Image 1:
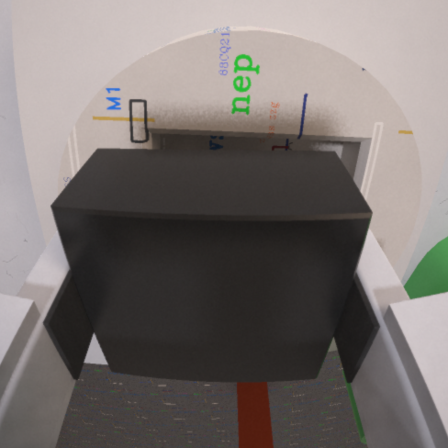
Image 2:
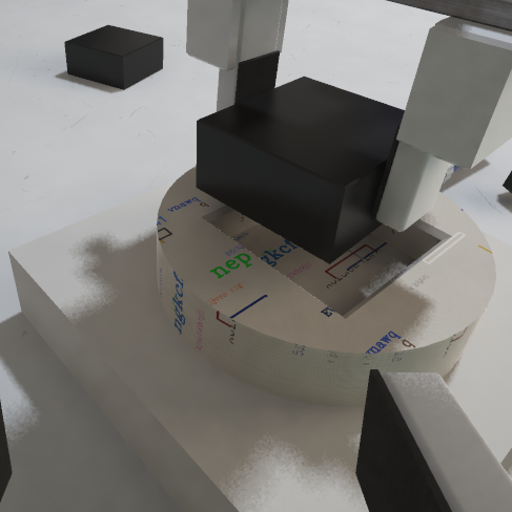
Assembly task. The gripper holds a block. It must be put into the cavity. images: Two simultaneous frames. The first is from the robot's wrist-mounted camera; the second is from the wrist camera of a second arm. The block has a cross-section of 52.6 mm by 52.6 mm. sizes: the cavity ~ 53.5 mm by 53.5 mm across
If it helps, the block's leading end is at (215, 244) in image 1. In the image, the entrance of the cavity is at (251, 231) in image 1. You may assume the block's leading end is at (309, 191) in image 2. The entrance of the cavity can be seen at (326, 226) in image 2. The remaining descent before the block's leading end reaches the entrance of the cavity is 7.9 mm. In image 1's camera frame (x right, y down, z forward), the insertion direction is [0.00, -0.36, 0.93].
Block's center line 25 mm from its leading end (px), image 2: (320, 121)
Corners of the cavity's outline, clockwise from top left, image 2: (209, 217), (313, 167), (443, 235), (343, 311)
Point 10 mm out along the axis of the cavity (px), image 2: (332, 201)
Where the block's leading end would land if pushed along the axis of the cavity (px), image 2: (305, 211)
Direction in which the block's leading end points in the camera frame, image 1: [0.03, -0.38, 0.92]
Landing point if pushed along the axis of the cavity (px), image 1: (216, 226)
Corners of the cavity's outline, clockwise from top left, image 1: (150, 135), (363, 144), (324, 295), (159, 293)
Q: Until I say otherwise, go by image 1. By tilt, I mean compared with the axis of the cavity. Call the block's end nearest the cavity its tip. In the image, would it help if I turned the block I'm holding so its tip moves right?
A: No
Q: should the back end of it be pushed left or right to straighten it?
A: right
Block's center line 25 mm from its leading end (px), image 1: (210, 323)
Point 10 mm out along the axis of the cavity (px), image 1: (254, 254)
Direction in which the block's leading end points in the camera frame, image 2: [-0.01, 0.80, 0.60]
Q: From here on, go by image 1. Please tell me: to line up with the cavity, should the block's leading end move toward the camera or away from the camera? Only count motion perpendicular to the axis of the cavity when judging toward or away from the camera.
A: Away
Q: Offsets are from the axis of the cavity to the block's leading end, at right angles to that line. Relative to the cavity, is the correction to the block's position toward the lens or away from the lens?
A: Away from the lens
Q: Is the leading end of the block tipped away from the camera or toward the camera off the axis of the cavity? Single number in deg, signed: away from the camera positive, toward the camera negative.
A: -1.3
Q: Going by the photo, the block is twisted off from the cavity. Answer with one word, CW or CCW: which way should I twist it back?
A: CW
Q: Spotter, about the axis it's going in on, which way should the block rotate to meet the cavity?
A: Clockwise
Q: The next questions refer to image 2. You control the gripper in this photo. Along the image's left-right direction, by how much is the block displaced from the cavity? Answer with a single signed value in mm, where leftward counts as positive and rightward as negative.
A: +7.6 mm
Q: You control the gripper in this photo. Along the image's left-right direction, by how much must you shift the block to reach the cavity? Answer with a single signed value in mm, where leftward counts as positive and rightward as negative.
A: -7.6 mm
